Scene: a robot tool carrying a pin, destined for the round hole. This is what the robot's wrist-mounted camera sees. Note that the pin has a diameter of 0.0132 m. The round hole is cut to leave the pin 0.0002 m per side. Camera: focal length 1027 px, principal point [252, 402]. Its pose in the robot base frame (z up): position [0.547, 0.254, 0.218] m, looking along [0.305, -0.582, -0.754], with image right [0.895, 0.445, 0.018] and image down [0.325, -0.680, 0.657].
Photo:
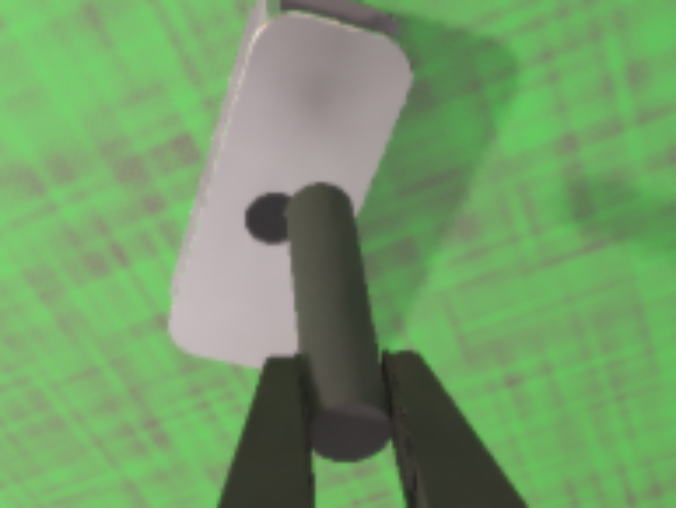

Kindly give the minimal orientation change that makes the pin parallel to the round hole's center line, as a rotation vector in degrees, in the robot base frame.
[-2, -2, 0]
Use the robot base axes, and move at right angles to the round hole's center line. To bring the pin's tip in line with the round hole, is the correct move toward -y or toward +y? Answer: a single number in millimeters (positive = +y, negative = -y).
-17.6
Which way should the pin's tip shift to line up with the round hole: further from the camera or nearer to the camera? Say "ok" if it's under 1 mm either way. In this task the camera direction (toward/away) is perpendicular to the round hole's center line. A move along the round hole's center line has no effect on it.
further
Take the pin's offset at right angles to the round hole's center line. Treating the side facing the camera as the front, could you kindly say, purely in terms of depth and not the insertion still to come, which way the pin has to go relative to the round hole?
Toward the back
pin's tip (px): [319, 211]
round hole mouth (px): [274, 219]
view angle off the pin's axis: 33.8 degrees
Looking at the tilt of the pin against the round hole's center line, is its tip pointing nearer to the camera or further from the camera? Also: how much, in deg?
nearer, 2.9 degrees
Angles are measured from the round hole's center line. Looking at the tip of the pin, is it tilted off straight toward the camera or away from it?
Toward
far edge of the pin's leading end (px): [321, 239]
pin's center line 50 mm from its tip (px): [343, 384]
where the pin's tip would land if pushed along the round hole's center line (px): [312, 154]
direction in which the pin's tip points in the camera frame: [-0.03, -0.69, 0.72]
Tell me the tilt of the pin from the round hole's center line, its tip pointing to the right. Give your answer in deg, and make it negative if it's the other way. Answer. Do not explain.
-0.3
